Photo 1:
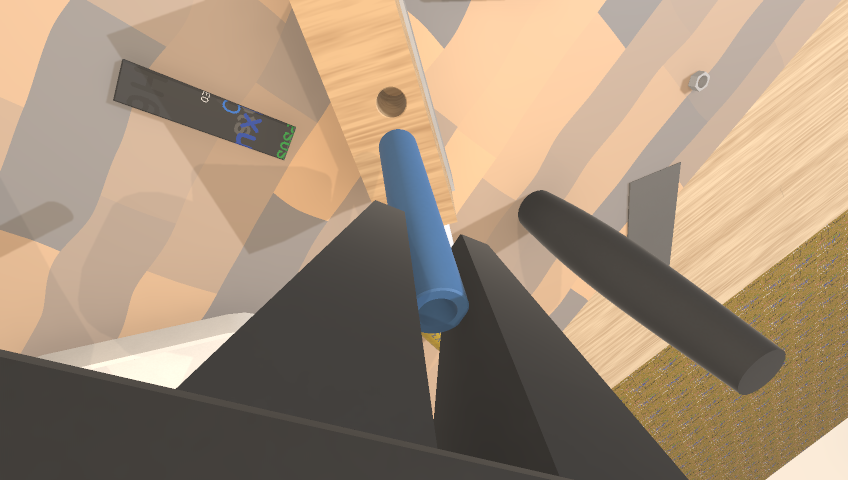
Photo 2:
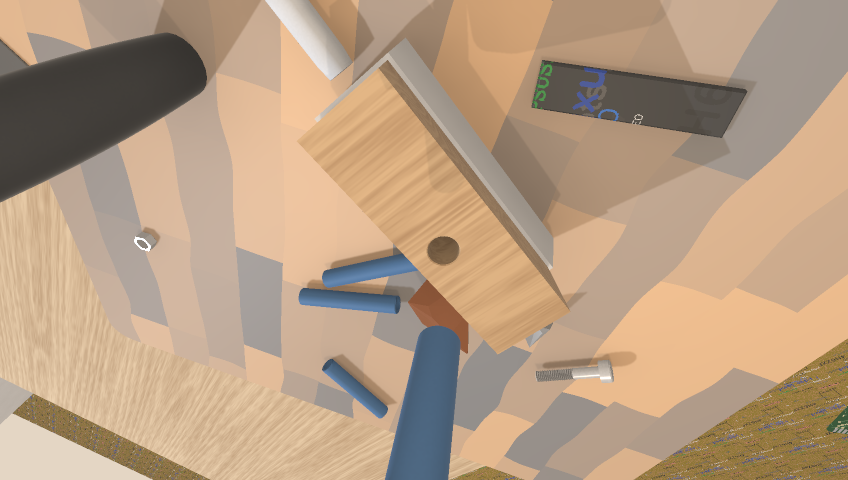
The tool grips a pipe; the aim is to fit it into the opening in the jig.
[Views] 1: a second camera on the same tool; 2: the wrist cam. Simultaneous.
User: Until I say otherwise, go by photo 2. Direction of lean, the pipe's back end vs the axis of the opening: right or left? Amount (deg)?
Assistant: left, 7.7°
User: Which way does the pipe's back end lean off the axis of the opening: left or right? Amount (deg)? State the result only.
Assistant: left, 7.7°
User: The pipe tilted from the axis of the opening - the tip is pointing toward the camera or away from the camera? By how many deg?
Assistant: away, 1.4°
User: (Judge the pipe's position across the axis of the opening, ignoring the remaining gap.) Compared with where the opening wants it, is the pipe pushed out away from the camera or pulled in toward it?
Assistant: Pushed out
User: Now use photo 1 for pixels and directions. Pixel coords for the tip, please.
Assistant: x=398, y=147
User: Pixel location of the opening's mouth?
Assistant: x=391, y=102
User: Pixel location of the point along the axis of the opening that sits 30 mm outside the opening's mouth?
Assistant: x=387, y=134
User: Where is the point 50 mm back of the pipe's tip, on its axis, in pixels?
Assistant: x=429, y=280
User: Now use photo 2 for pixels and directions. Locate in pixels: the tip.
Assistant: x=438, y=343
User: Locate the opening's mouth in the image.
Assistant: x=443, y=251
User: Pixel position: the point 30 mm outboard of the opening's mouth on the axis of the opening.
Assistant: x=448, y=308
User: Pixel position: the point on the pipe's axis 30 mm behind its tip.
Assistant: x=419, y=464
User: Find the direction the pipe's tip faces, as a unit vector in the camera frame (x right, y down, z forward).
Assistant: [0.12, -0.44, 0.89]
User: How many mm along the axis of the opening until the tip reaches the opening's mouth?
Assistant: 40.9 mm
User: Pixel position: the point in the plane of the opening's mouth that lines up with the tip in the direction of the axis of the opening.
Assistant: x=435, y=255
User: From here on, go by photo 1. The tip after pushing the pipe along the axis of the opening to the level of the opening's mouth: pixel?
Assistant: x=400, y=101
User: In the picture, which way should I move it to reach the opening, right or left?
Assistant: left
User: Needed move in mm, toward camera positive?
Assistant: -0.7 mm
